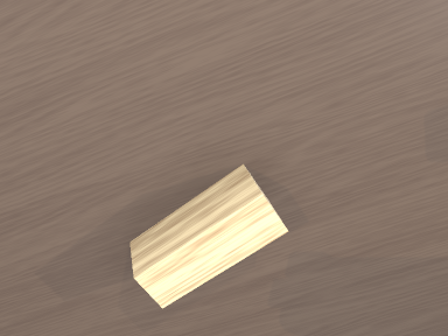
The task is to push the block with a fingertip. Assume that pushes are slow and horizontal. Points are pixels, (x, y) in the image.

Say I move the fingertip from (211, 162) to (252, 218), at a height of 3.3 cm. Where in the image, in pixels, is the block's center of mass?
(202, 237)

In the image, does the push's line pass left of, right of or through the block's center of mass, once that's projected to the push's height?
Right of it

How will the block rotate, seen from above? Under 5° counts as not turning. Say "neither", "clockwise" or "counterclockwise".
clockwise
